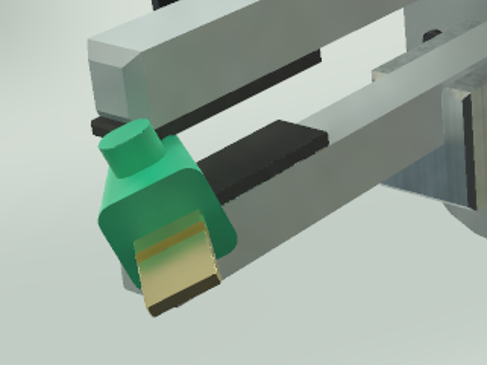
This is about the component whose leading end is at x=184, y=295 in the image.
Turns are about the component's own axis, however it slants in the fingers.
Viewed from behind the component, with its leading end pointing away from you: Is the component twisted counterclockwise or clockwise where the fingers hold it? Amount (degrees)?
clockwise, 20°

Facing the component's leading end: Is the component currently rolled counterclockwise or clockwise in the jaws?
counterclockwise
